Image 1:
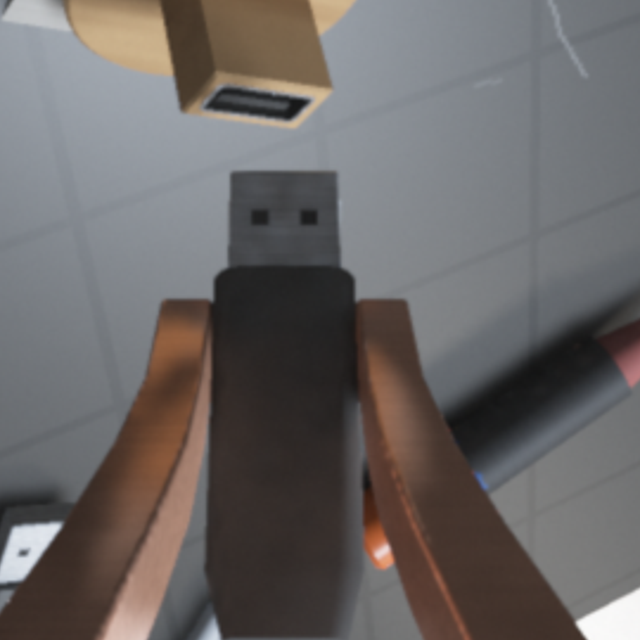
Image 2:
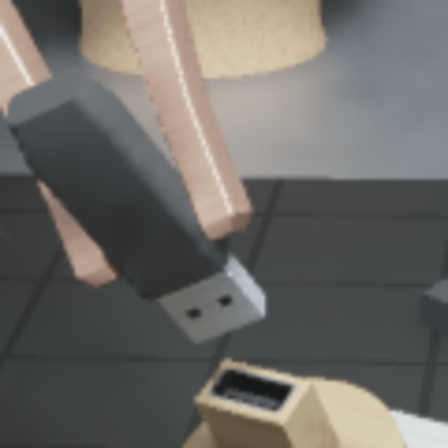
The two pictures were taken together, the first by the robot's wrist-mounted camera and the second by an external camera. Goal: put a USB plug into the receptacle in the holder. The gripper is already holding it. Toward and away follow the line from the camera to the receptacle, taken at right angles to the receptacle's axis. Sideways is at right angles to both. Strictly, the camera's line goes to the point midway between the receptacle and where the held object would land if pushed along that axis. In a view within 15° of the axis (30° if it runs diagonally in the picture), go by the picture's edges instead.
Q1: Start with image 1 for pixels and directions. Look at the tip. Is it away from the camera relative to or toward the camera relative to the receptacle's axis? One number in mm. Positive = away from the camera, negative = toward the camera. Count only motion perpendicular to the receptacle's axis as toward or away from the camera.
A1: -2.8
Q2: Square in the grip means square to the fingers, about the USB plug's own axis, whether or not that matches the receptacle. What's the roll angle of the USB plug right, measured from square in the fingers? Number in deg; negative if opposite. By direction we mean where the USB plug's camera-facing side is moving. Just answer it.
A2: 0
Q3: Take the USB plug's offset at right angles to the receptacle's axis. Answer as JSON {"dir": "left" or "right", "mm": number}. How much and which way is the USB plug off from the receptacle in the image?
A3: {"dir": "right", "mm": 1.0}
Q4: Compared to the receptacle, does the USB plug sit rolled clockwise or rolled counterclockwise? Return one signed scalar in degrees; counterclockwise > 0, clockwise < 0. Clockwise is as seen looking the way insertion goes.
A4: 32
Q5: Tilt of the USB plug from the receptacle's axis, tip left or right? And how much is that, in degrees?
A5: 12 degrees right
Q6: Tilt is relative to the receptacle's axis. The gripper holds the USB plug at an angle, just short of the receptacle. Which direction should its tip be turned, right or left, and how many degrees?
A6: Left, 12 degrees
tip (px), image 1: [284, 179]
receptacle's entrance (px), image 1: [258, 103]
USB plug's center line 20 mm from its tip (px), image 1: [284, 353]
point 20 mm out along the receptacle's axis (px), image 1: [292, 257]
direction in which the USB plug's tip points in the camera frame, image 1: [0.00, -0.83, 0.56]
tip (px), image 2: [230, 320]
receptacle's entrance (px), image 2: [252, 390]
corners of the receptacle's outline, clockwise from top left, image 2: [226, 368], [295, 386], [278, 411], [209, 393]
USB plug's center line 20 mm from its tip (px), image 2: [156, 231]
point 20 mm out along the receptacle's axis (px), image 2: [206, 297]
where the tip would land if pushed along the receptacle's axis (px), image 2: [256, 375]
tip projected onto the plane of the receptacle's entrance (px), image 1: [263, 89]
